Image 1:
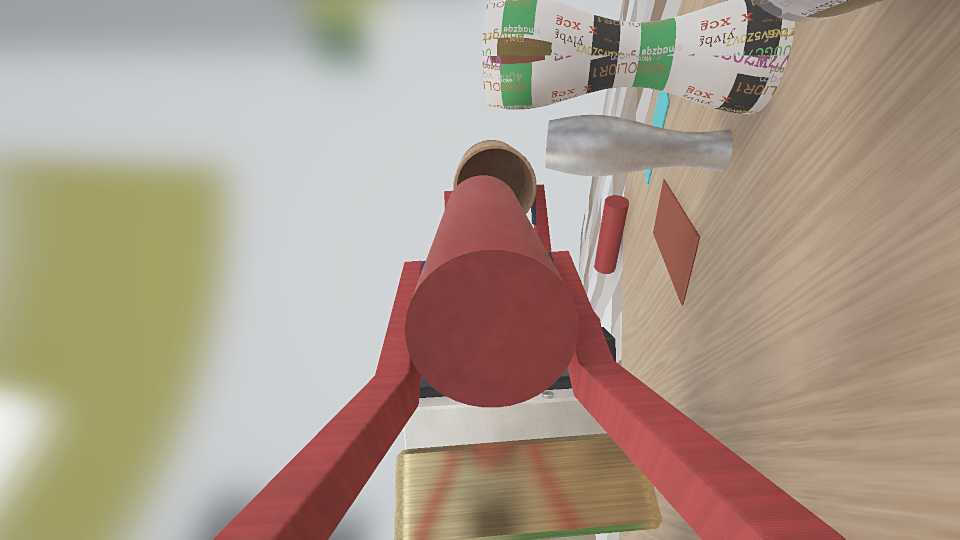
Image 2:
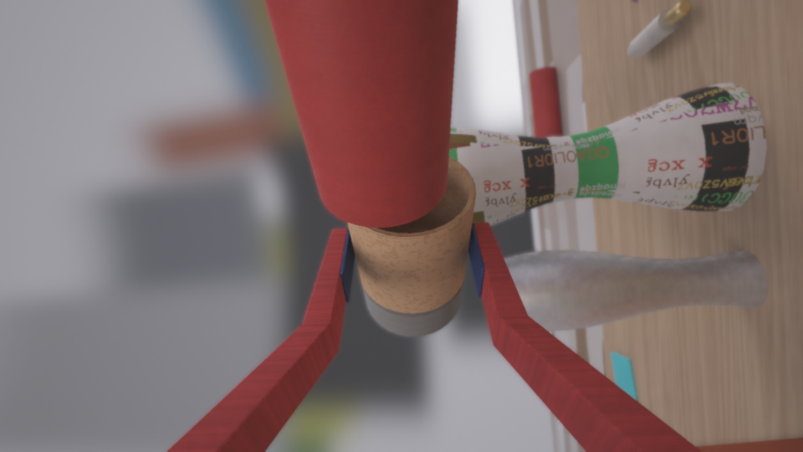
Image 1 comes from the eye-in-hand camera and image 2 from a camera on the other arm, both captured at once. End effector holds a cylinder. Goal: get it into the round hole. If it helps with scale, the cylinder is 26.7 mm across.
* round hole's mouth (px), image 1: (494, 187)
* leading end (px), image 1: (482, 212)
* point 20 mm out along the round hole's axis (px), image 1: (497, 196)
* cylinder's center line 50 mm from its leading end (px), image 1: (485, 248)
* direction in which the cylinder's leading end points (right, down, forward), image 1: [-0.01, -0.31, 0.95]
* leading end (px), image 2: (383, 180)
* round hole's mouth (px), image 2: (408, 187)
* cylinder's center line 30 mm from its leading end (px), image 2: (366, 26)
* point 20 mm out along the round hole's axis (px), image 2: (405, 112)
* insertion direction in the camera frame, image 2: [0.05, 0.67, 0.74]
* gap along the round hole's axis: 9 mm
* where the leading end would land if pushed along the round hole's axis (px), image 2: (386, 210)
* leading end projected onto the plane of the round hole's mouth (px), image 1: (482, 207)
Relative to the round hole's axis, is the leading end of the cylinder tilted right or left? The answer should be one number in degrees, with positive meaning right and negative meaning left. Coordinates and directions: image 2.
-0.2
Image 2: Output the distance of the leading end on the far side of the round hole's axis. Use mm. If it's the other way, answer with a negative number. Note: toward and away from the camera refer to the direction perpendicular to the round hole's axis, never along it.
-7
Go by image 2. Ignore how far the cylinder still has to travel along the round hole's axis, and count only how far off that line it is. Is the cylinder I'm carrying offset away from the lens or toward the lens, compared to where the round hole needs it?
It's offset toward the lens.
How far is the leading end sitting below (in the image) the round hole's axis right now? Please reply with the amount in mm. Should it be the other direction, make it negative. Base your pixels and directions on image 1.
8
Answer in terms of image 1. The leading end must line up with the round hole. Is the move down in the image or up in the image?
up
